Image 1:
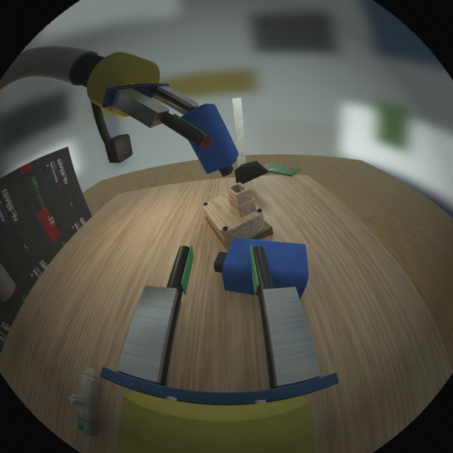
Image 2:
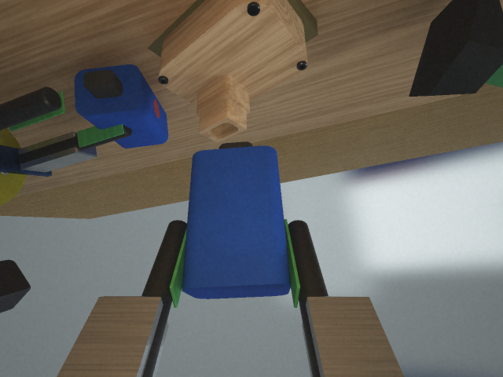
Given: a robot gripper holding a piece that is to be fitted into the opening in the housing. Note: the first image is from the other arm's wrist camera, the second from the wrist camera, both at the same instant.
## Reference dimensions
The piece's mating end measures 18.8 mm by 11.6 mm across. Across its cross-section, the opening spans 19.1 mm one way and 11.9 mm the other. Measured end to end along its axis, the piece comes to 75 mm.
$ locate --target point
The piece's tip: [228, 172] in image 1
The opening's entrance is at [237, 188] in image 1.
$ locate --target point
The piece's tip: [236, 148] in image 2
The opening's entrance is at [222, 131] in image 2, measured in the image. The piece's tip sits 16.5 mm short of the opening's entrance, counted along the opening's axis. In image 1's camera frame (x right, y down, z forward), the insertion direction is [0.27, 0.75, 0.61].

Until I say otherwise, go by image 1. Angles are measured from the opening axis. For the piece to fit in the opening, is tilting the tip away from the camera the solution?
Yes
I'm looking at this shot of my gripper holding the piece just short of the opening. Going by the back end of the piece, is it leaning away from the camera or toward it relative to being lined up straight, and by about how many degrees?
Away from the camera, 4°
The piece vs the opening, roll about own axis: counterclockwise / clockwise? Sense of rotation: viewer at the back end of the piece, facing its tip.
clockwise
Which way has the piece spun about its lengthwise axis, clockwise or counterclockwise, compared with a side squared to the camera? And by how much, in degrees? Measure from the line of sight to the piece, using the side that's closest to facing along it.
Unclear from this view: somewhere between 29° clockwise and 1° clockwise. A closer look or another angle would help.
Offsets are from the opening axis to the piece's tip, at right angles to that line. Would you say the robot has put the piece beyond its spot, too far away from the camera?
Yes
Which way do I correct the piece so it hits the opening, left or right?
right
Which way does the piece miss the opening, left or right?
left
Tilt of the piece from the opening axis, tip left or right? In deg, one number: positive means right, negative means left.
9
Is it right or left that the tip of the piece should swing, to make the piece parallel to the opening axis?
left
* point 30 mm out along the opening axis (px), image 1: [230, 163]
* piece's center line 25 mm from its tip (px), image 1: [218, 152]
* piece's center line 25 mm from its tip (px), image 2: [237, 187]
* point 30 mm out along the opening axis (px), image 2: [221, 177]
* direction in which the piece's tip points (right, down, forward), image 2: [-0.03, -0.87, 0.49]
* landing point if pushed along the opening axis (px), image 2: [236, 123]
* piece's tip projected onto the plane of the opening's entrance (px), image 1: [231, 185]
